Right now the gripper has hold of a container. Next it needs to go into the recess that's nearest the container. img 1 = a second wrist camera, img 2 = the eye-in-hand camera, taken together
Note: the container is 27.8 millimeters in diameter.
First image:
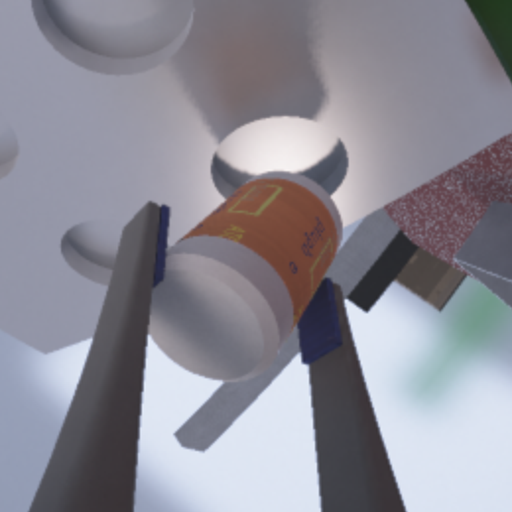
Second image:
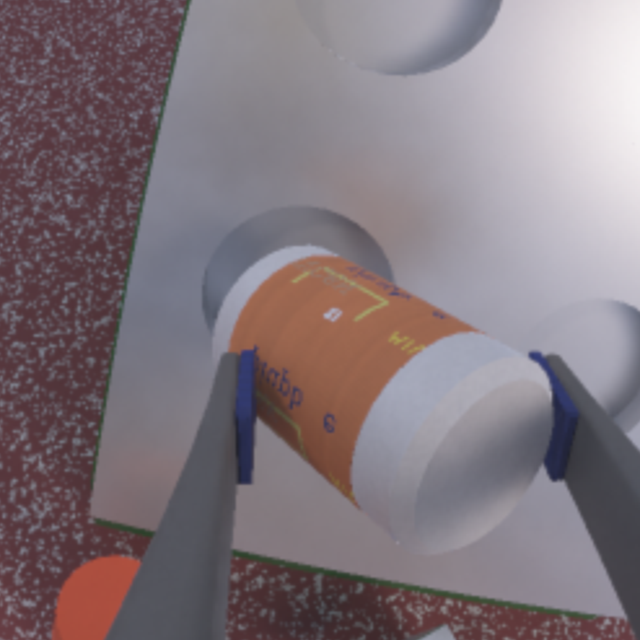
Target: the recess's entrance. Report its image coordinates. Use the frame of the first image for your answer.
[280, 170]

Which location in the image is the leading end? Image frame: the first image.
[288, 221]

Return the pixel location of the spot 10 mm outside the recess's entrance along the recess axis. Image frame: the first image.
[282, 198]

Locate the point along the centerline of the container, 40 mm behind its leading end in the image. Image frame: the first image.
[214, 310]

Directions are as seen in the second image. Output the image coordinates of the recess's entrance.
[299, 300]

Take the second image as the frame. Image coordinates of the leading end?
[282, 324]

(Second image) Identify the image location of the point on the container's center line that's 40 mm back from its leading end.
[454, 444]

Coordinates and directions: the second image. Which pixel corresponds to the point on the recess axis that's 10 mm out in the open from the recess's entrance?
[299, 322]

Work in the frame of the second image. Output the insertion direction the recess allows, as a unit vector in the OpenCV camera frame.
[0.01, -0.49, 0.87]

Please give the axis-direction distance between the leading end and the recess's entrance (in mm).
14.7 mm

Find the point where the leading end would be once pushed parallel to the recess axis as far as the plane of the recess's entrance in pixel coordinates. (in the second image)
[283, 291]

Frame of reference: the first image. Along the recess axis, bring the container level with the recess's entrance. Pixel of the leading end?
[283, 178]

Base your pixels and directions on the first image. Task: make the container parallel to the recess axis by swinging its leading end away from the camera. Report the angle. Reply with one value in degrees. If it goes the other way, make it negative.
-26

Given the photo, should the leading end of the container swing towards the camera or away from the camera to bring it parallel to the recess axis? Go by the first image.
Towards

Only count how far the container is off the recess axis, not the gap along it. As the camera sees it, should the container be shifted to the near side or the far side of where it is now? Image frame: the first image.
the near side

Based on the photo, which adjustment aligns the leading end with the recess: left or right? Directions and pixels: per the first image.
Left

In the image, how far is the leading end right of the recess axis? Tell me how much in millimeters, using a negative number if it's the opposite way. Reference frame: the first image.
+0.8

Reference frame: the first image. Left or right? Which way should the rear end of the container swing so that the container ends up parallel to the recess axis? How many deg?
Right, 22 degrees

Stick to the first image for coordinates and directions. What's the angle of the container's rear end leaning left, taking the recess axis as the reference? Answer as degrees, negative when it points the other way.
+22
